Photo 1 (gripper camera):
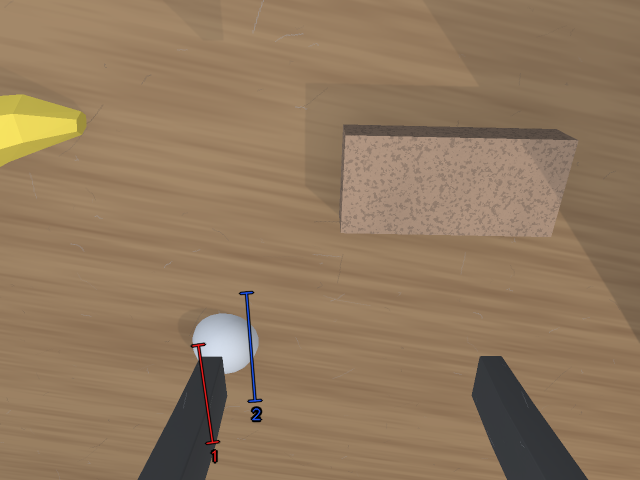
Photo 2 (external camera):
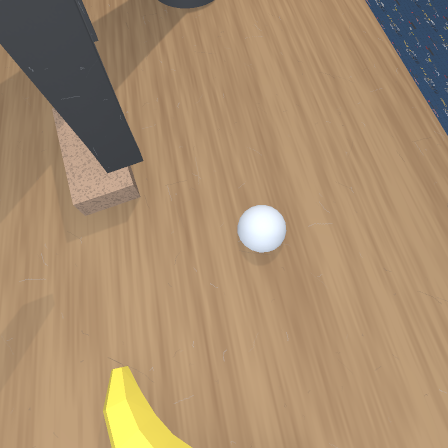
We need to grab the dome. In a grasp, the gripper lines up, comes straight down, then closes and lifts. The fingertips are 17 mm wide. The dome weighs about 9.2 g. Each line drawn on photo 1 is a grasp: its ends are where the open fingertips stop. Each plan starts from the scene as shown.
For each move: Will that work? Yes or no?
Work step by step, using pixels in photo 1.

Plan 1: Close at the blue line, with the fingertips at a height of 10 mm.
Open fingertips: [255, 400] and [246, 292]
Way in: clear.
The fingers overlap it by 8 mm from their tips.
They meet a corner or a slope.
That's too steep for friction to hold.
Answer: No

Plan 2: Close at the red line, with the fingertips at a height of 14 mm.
Open fingertips: [212, 442] and [198, 345]
Way in: a finger hits the dome at [211, 348].
Answer: No
